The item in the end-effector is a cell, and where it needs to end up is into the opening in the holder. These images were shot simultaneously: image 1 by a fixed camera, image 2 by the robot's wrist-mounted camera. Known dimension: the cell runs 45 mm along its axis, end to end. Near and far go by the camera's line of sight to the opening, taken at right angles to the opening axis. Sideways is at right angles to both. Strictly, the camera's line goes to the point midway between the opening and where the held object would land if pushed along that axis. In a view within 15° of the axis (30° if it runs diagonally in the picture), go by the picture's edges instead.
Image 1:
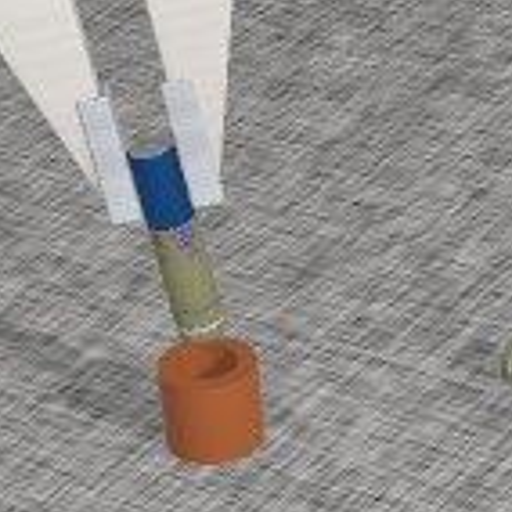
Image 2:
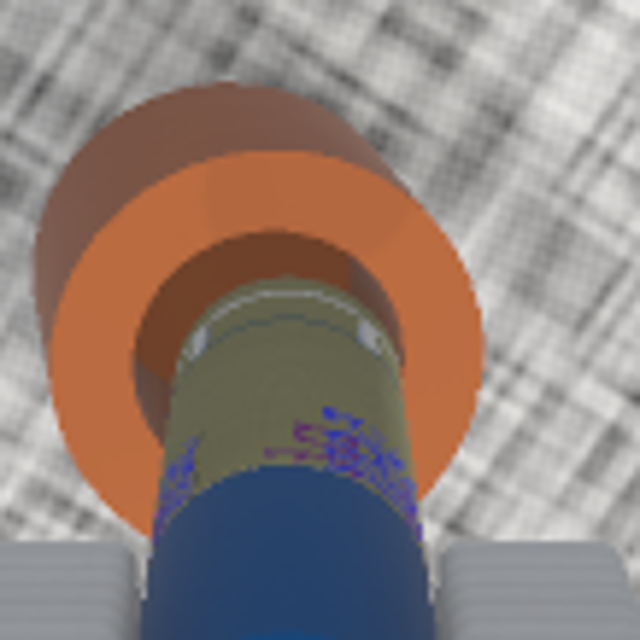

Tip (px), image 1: [203, 331]
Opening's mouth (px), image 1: [206, 362]
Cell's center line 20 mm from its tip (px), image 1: [179, 248]
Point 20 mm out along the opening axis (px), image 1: [196, 279]
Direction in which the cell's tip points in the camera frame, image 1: [0.21, 0.76, 0.62]
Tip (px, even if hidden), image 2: [287, 383]
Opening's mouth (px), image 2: [269, 363]
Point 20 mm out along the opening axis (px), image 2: [331, 493]
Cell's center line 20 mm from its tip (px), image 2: [287, 529]
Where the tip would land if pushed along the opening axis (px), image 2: [267, 342]
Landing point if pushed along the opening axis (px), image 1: [206, 360]
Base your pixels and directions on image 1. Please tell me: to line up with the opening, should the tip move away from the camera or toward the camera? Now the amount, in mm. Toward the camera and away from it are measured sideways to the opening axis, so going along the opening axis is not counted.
Toward, 1.1 mm
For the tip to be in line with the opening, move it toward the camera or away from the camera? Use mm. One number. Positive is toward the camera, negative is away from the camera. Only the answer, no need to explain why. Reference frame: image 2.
-1.0
